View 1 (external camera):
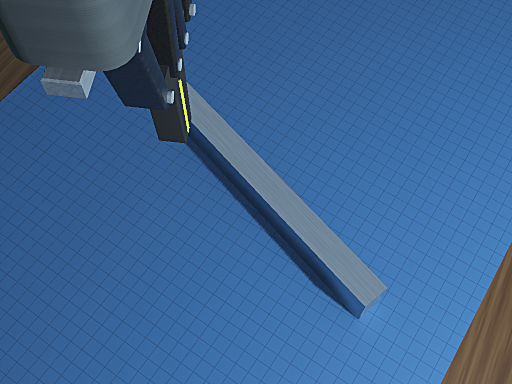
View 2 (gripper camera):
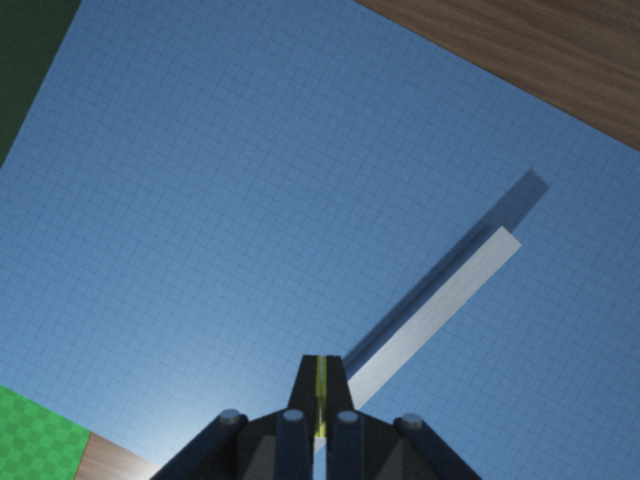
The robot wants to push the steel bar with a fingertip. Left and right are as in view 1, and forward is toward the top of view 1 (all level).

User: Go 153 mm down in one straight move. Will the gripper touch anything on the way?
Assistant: Yes.
